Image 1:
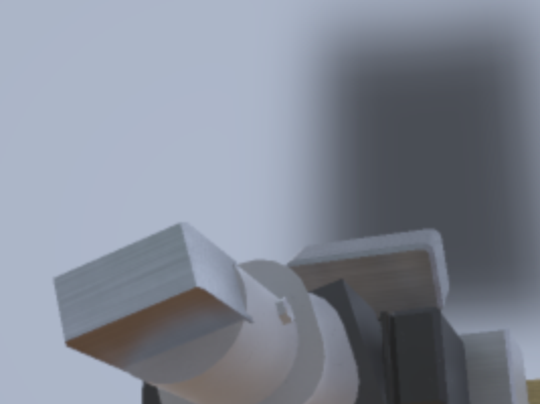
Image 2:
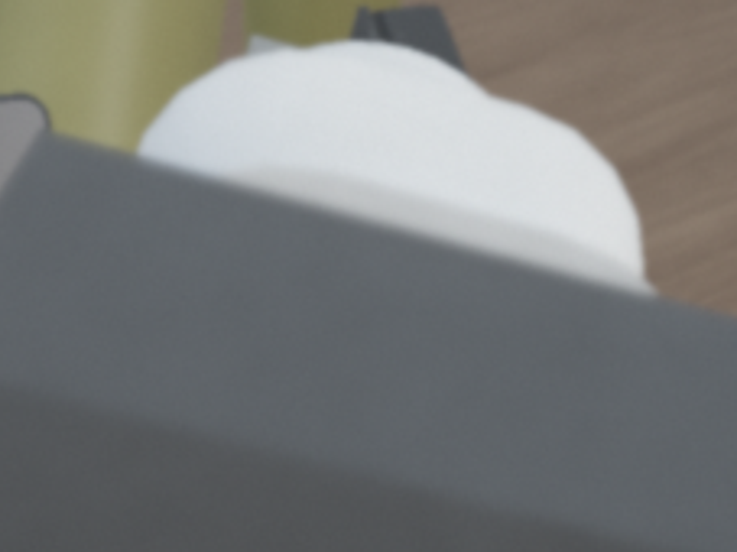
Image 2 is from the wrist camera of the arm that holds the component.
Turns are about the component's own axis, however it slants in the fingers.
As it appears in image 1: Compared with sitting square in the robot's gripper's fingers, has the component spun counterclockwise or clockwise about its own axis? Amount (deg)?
counterclockwise, 15 deg
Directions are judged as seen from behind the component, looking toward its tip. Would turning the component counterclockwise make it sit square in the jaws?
yes
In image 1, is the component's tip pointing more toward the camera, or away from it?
toward
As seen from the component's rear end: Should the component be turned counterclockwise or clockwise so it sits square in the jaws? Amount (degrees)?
counterclockwise, 15 deg
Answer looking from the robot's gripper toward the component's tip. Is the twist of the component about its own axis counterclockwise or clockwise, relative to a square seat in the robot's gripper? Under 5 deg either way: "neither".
clockwise
